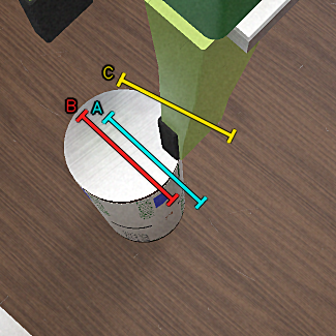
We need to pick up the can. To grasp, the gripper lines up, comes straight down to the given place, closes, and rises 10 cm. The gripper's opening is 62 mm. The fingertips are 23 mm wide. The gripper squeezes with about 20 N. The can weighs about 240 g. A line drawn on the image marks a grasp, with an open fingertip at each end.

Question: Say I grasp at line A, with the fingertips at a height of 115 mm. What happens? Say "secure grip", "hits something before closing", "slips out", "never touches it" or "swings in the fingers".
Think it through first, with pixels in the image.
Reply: Open fingertips: (108, 117) and (201, 202)
Way in: a finger hits the can at (104, 92).
Answer: hits something before closing
